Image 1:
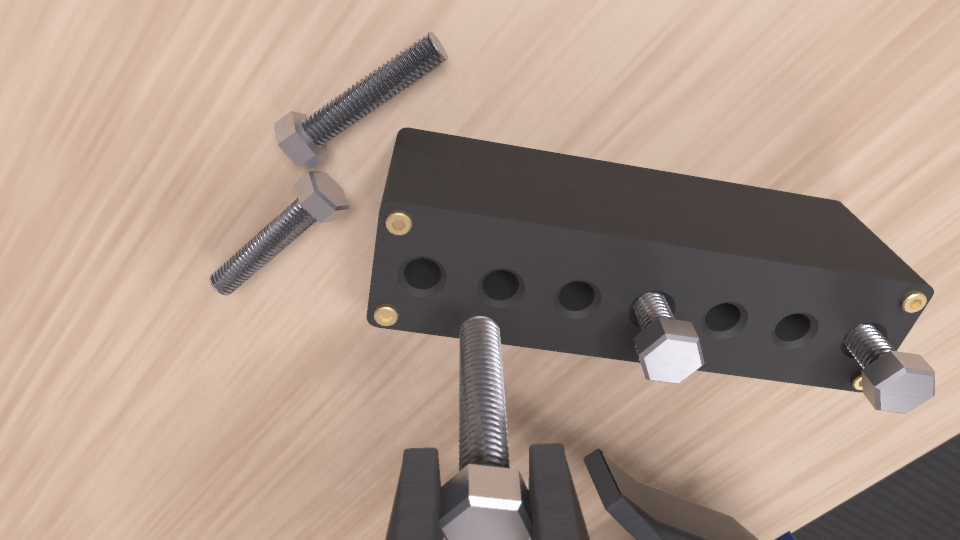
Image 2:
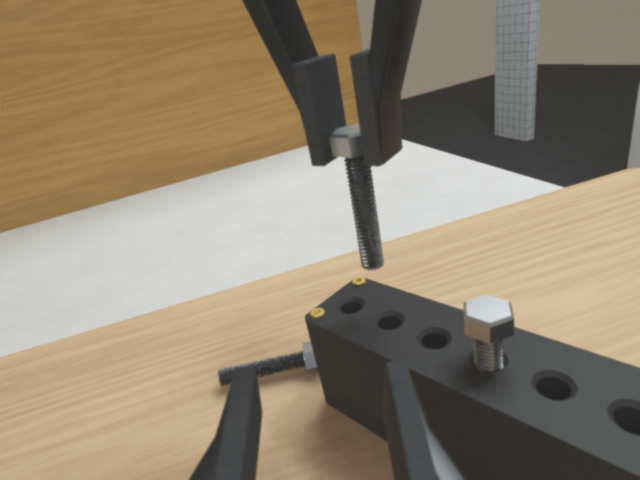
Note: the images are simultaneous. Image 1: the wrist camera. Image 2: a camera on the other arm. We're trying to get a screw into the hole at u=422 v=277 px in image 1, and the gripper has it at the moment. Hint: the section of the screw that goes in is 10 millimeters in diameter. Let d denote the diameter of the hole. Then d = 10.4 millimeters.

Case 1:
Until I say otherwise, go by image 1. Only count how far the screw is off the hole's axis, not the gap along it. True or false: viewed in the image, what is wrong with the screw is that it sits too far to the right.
True
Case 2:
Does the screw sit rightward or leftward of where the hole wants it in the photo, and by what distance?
Rightward, 15.3 mm
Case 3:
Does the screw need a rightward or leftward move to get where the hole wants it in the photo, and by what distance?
Leftward, 15.3 mm
